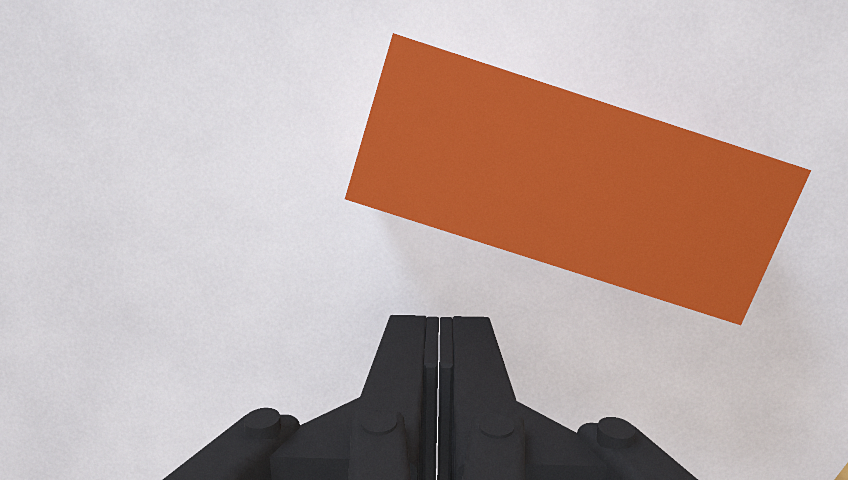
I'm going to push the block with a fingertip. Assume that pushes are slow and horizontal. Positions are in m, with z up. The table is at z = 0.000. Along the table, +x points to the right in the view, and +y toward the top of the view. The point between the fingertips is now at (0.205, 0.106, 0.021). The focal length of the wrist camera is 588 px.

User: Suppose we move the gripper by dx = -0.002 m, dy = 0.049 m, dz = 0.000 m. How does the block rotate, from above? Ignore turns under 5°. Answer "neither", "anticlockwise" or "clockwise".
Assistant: clockwise

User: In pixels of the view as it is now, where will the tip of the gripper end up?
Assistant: (430, 116)

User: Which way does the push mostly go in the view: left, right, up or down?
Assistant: up

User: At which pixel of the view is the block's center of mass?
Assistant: (559, 178)
